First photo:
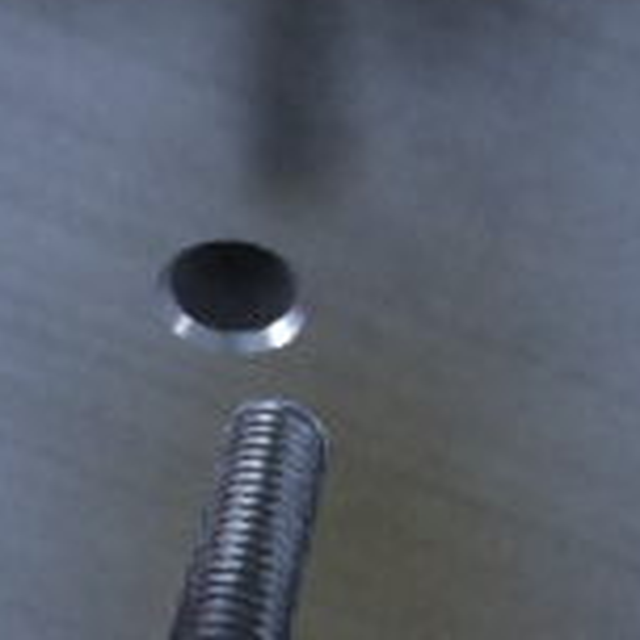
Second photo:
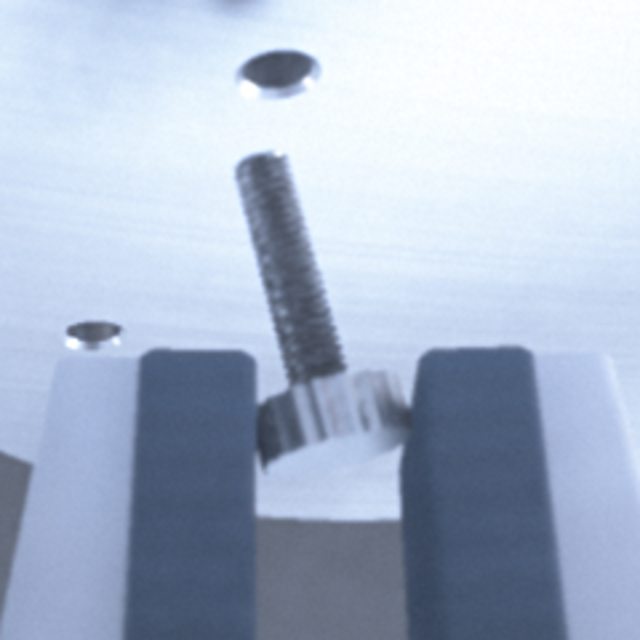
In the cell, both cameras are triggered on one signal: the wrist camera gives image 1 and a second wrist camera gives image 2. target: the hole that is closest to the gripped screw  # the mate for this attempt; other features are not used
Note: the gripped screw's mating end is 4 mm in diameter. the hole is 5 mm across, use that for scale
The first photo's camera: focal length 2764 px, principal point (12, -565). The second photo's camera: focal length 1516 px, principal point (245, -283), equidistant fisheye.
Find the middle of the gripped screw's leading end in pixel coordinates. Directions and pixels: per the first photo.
(277, 438)
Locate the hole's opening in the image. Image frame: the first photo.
(232, 297)
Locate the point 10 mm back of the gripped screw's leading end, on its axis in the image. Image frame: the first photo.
(231, 632)
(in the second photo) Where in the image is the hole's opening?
(278, 75)
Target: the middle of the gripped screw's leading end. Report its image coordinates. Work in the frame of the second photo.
(260, 162)
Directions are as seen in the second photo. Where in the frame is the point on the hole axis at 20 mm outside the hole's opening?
(316, 335)
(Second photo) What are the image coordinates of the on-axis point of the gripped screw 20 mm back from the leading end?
(337, 446)
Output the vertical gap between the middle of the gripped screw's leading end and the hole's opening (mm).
6.9 mm
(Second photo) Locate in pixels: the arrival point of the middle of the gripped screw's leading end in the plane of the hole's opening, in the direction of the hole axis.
(249, 78)
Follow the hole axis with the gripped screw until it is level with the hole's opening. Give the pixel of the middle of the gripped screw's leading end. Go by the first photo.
(283, 301)
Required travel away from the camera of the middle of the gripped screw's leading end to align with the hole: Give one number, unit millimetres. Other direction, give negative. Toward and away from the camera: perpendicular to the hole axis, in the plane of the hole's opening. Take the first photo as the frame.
0.1
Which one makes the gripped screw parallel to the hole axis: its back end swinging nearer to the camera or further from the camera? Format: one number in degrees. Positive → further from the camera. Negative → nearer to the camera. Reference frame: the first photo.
8
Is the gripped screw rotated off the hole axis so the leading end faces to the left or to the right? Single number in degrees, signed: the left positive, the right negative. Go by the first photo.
-7
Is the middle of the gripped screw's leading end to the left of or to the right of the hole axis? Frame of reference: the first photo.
Right
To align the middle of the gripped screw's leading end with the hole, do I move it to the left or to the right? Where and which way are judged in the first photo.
Left
